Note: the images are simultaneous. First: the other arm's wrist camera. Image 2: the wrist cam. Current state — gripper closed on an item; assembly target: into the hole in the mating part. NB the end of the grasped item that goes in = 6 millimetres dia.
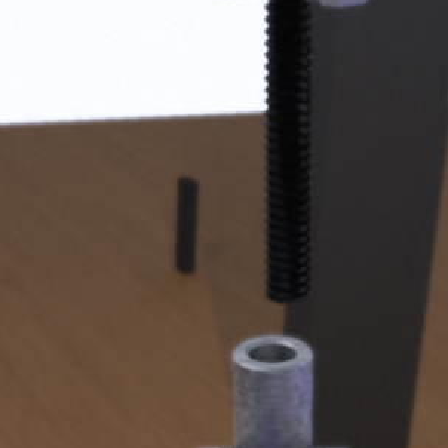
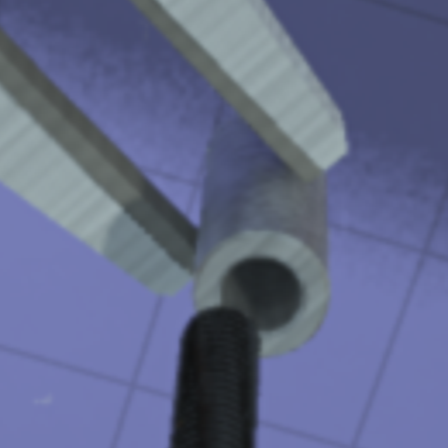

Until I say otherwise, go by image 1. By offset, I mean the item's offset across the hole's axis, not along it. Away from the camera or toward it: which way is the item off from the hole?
toward
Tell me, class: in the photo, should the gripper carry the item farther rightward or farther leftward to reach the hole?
It should carry it farther leftward.
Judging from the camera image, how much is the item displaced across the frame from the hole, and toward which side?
2.0 mm toward the right
